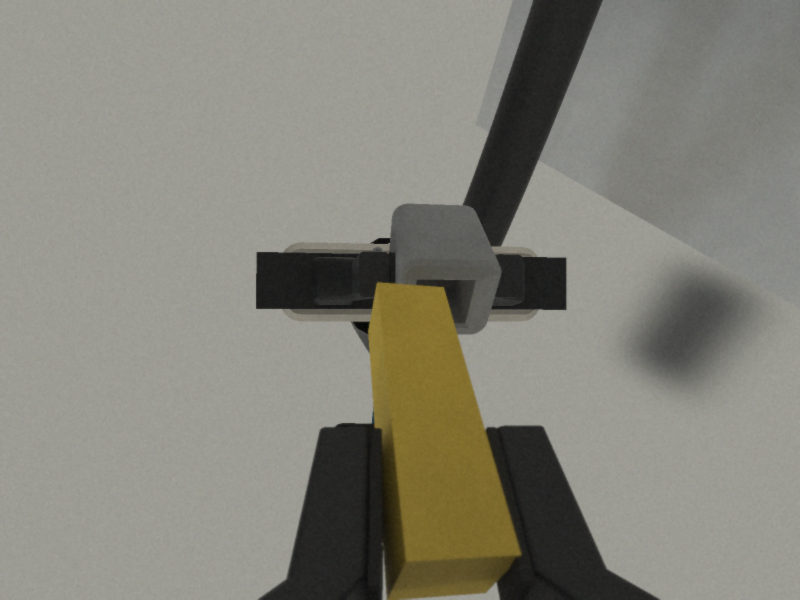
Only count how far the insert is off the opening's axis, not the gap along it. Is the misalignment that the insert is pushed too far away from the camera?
No

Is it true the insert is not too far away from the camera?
Yes

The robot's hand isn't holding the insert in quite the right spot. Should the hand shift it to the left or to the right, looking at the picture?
It should shift it to the right.

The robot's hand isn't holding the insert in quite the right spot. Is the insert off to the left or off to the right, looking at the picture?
It's off to the left.

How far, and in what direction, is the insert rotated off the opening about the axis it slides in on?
5 degrees clockwise

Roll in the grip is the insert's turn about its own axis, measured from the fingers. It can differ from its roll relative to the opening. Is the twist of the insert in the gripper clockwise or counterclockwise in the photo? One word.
clockwise
